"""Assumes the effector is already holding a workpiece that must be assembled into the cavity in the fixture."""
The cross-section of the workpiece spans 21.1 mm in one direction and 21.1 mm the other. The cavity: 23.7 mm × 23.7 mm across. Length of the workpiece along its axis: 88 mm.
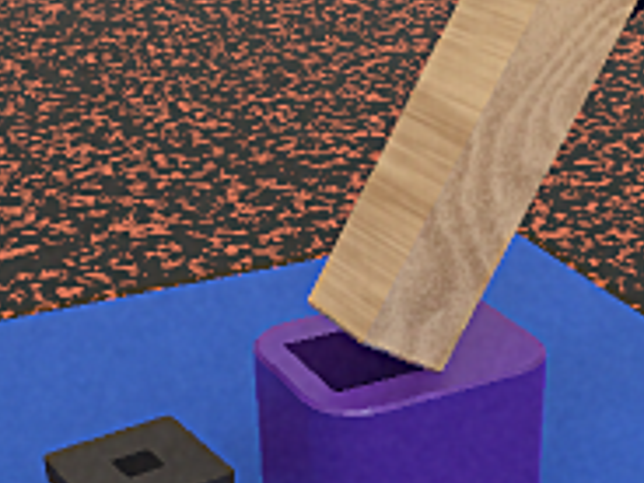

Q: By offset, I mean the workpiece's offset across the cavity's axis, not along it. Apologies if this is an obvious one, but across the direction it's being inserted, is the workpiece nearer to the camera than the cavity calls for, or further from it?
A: nearer
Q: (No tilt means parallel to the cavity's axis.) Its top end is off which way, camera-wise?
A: Away from the camera.
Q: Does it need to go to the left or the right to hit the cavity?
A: left
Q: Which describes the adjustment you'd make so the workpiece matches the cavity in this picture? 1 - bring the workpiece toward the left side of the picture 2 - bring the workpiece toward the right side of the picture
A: 1
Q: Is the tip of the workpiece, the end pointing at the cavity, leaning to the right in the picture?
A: No
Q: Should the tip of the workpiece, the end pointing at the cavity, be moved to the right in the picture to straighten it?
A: Yes
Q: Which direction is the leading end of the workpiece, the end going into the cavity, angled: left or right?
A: left
